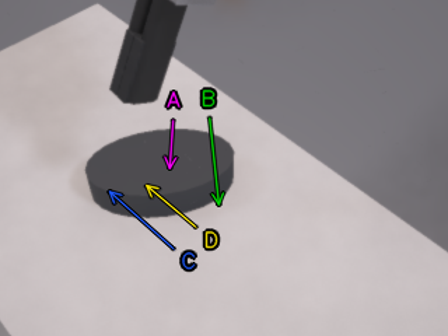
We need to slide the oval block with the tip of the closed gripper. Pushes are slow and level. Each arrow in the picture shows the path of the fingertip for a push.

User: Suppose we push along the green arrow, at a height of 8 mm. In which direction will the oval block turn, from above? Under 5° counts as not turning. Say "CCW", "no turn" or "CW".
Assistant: CW
